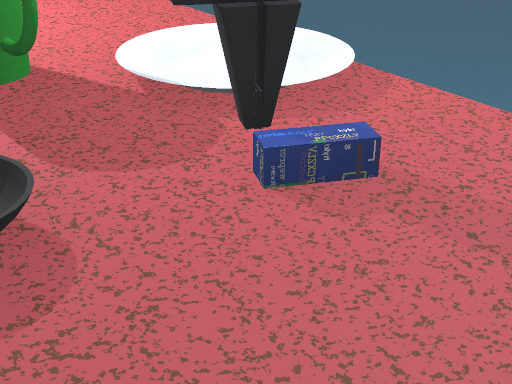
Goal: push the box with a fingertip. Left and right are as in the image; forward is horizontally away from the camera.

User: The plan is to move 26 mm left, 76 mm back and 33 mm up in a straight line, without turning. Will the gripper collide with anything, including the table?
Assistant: No.
